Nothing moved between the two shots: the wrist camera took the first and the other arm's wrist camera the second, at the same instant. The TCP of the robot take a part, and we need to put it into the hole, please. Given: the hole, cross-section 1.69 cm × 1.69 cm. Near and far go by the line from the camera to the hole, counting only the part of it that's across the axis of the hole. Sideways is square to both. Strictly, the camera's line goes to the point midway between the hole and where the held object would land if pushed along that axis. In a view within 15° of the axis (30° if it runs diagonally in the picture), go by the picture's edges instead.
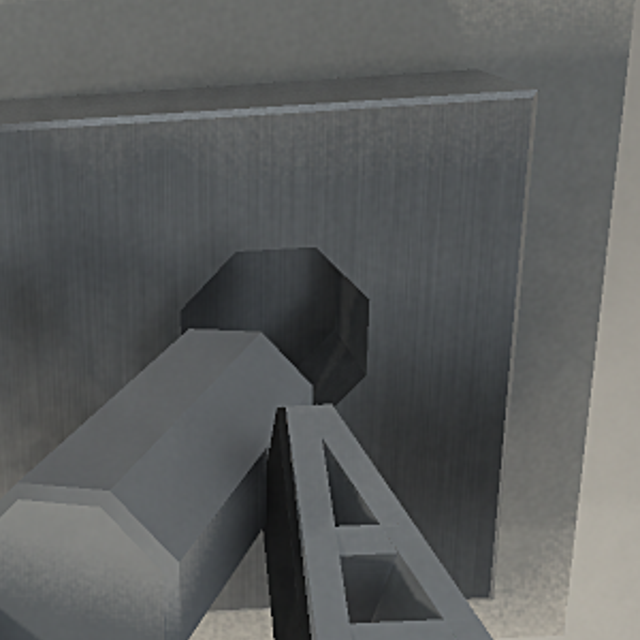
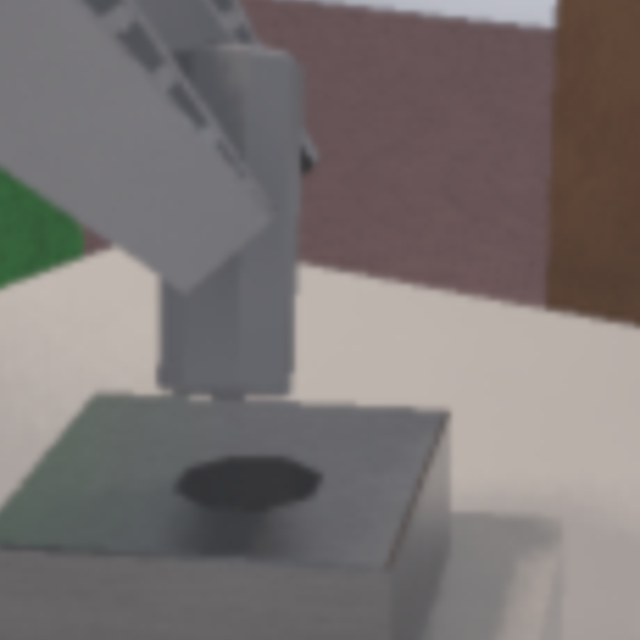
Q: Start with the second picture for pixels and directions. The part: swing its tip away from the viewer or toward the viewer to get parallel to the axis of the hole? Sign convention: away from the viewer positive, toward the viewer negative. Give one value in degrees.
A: 21

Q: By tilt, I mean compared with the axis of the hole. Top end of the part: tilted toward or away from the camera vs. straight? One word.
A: away

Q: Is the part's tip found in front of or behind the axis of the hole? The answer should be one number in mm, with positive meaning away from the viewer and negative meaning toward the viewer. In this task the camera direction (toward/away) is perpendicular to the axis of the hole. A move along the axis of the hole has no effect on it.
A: 5.8

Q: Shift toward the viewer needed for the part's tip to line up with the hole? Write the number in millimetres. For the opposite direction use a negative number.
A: 5.8

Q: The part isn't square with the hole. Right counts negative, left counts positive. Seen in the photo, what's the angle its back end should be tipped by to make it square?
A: 4°

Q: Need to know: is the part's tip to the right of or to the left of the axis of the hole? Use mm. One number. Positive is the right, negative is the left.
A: -2.3

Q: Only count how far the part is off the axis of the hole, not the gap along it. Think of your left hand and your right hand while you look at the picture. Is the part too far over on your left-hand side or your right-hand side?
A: It's too far over on the left-hand side.

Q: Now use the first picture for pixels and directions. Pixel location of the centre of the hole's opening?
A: x=274, y=343

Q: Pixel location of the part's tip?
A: x=227, y=413

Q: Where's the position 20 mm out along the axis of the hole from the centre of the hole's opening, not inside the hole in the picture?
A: x=308, y=409

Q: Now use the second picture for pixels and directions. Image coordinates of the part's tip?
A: x=225, y=395

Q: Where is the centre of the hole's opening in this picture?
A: x=248, y=482

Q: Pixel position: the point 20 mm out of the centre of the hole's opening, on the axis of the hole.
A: x=241, y=317

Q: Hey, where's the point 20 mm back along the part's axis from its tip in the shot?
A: x=230, y=222

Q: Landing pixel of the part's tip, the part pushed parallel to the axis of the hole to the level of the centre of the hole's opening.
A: x=228, y=464

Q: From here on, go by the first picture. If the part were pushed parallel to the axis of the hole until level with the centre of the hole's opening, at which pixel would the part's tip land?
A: x=217, y=384

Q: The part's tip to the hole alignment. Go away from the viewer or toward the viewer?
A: Toward

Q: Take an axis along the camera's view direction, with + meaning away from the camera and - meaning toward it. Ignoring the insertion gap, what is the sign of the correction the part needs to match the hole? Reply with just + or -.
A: -
